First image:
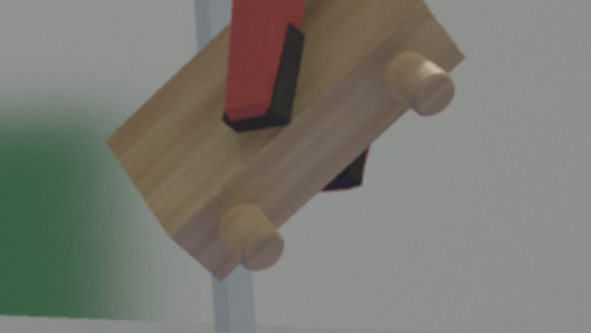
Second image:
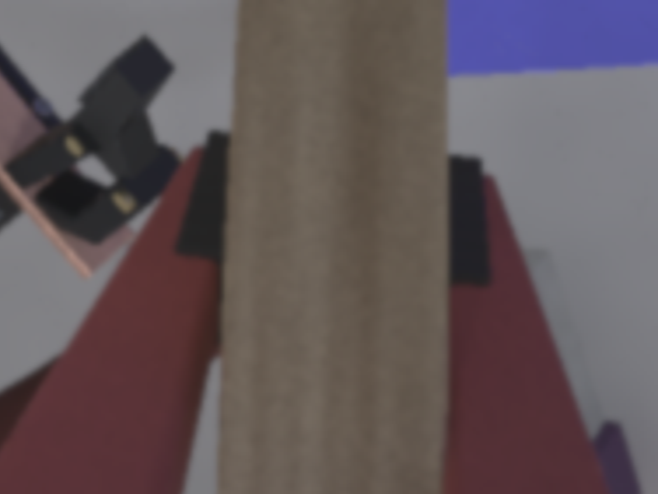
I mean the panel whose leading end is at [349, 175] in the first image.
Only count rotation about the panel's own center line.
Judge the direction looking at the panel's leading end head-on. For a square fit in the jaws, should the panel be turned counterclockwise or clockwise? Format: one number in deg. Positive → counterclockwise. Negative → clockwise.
5
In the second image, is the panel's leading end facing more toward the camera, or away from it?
away
